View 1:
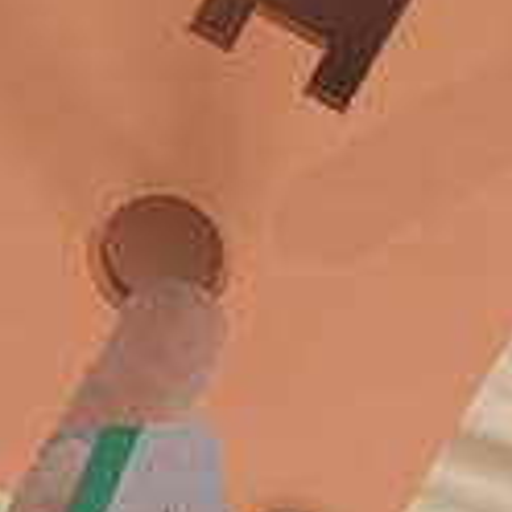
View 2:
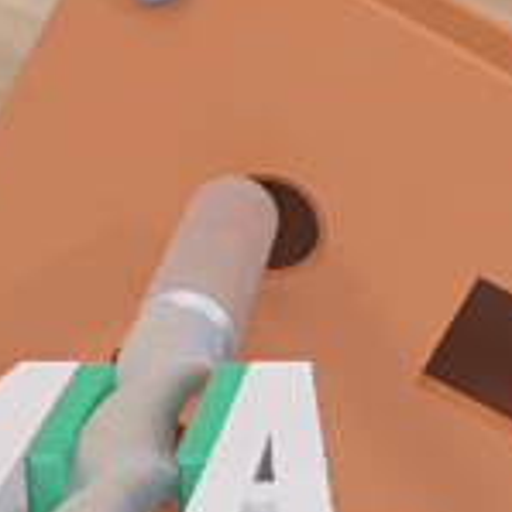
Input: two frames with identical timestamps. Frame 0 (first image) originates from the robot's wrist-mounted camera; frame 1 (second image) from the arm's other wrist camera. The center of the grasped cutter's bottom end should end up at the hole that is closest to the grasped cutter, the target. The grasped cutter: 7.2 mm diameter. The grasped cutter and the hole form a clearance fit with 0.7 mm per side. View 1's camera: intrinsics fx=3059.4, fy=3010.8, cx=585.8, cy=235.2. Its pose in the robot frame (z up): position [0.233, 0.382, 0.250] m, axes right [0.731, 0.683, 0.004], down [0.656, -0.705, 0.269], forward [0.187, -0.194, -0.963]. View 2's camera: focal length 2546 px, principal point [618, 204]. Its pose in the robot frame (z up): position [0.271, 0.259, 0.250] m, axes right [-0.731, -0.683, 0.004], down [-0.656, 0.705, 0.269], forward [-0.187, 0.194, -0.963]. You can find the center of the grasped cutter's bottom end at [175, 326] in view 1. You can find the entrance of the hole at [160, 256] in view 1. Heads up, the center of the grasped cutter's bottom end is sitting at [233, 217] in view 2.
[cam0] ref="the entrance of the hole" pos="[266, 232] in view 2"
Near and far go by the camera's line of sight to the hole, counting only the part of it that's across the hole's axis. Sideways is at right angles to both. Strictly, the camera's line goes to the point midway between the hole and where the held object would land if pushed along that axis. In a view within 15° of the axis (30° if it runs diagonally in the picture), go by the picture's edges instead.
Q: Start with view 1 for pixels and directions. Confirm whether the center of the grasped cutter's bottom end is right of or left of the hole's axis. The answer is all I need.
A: right
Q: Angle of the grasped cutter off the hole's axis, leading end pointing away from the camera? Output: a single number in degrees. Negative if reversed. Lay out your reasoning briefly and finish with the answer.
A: Leading end at [175, 326]
10 mm back along its center line: [150, 372]
If it were straight, that would be at [155, 372]
The difference has a component of 2.0 px away from the camera
At about 14.7 px/mm, that's 2.0 / 14.7 = 0.1 mm
Its back end leans asin(0.1 / 10) = 1° that way, so its leading end points toward the camera
Answer: -1
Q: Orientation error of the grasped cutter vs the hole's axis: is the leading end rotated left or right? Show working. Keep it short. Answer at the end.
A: Leading end at [175, 326]
10 mm back along its center line: [150, 372]
If it were straight, that would be at [155, 372]
The difference has a component of 4.3 px left
At about 15.82 px/mm, that's 4.3 / 15.82 = 0.3 mm
Its back end leans asin(0.3 / 10) = 2° that way, so its leading end points right
Answer: right
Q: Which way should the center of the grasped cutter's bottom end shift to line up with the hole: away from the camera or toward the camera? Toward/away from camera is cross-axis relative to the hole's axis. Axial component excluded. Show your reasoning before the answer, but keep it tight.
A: View 1: leading end at [175, 326], hole at [160, 256]
View 2: leading end at [233, 217], hole at [266, 232]
Let g be the gap along the axis, d the offset away from view 1's camera, and s the offset to the right in view 1
s ≈ 2.8 mm
In view 1 it looks 3.9 mm out along the axis: 0.3 g + 0.95 d - 0.02 s = 3.9
In view 2 it looks -0.1 mm out along the axis: 0.31 g - 0.95 d + 0.01 s = -0.1
Solving: g = 6.3 mm, d = 2.2 mm
Answer: toward
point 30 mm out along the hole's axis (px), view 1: [94, 394]
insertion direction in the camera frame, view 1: [0.00, -0.27, 0.96]
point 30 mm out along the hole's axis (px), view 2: [211, 350]
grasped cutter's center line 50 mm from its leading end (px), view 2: [141, 440]
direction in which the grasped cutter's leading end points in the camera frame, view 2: [-0.03, -0.27, 0.96]
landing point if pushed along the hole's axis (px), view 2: [244, 196]
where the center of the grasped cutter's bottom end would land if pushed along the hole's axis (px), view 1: [186, 299]
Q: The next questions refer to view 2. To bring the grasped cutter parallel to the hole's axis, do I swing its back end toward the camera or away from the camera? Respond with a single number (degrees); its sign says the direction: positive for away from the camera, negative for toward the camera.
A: 1
